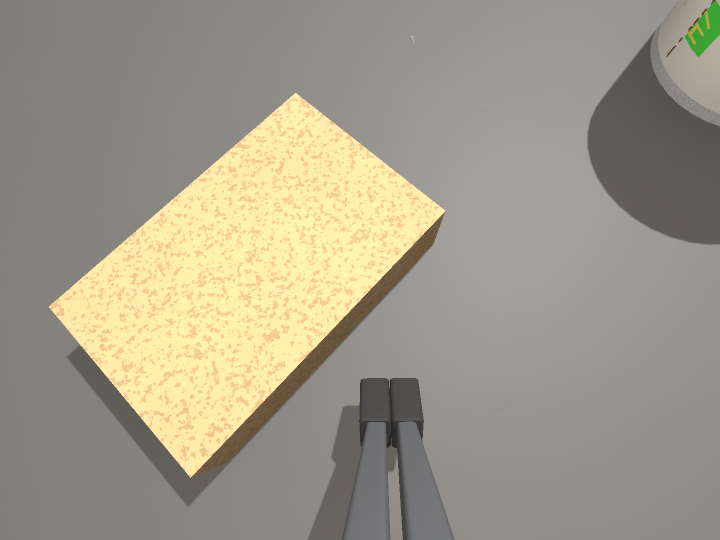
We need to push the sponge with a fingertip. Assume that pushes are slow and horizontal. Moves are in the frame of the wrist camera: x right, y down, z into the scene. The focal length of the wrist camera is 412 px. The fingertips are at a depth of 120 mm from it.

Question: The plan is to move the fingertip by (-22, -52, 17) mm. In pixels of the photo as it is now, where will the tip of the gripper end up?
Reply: (320, 221)

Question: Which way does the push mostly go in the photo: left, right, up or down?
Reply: up

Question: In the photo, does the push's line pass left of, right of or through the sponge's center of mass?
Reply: Right of it

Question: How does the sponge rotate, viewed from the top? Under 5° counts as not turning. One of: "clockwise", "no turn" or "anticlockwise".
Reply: anticlockwise

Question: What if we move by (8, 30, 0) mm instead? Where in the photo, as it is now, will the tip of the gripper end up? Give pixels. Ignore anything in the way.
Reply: (417, 493)
